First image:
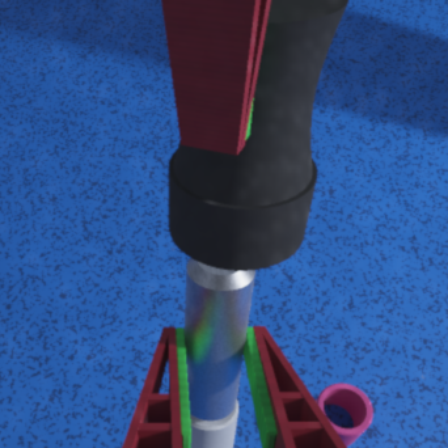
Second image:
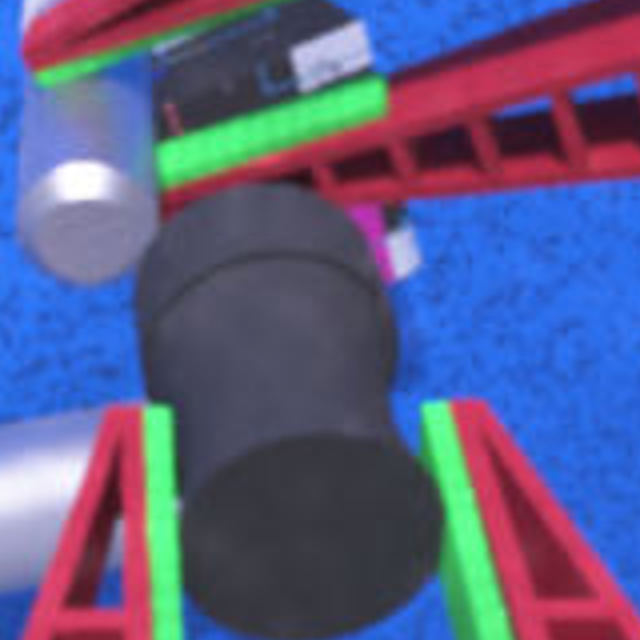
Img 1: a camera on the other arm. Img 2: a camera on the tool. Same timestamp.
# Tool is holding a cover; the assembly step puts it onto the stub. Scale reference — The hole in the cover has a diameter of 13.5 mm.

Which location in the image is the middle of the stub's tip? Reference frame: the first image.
x=221, y=260
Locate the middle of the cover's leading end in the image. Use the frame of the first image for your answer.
x=235, y=228
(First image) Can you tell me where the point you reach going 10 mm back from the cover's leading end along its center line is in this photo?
x=242, y=167
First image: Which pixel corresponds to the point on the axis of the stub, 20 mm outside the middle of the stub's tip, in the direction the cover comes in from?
x=230, y=161
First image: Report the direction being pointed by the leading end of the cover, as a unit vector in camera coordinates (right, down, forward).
[0.02, 0.68, 0.73]
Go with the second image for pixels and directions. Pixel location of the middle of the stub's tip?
x=86, y=239
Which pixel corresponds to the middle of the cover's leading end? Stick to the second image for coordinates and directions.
x=255, y=290
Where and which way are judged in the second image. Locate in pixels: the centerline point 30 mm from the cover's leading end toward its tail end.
x=308, y=534
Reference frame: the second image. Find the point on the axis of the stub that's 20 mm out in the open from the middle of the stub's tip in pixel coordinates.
x=85, y=370
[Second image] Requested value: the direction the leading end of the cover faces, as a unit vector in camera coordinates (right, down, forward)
[-0.07, -0.59, 0.80]
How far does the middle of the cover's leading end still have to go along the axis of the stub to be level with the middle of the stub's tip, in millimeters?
17.1 mm
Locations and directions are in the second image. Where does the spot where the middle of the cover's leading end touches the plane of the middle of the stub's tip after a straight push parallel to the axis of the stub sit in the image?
x=240, y=183
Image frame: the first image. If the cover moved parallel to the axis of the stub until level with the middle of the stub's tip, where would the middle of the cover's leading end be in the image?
x=226, y=313
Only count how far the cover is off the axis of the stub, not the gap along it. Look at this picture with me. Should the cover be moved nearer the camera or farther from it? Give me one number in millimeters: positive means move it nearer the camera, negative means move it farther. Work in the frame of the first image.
-14.7 mm
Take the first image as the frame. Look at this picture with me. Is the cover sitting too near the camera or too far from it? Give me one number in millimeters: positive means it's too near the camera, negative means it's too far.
+14.7 mm
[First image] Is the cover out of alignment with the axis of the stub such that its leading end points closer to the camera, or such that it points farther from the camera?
farther
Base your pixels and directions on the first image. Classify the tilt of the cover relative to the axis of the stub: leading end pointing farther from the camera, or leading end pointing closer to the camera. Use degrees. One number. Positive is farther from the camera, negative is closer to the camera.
3
